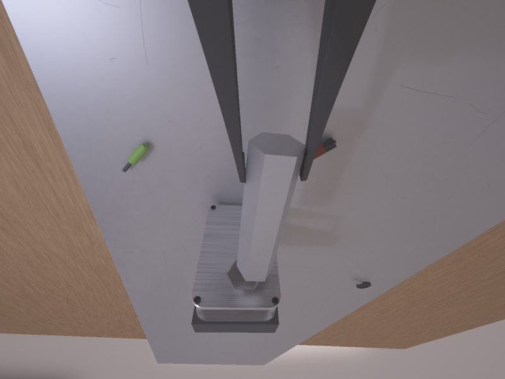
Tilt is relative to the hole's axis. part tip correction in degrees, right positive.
2
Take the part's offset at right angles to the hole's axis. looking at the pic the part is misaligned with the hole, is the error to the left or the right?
to the right
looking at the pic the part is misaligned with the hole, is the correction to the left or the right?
to the left
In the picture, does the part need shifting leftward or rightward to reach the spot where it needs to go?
It needs shifting leftward.
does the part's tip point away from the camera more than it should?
no
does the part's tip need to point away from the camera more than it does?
yes
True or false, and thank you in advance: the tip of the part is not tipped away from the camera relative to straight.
True
